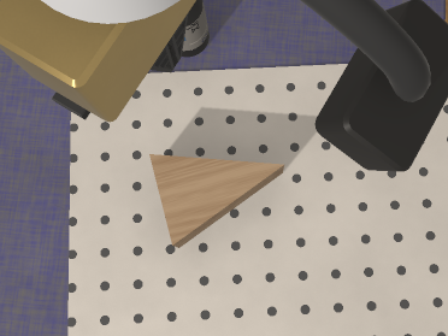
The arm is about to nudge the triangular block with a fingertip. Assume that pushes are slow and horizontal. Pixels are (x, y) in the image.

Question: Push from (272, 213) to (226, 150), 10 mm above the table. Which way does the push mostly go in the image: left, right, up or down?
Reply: up

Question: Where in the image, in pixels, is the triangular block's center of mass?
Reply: (204, 191)

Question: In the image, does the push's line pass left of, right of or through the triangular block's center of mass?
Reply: Right of it

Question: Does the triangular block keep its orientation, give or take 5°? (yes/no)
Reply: no
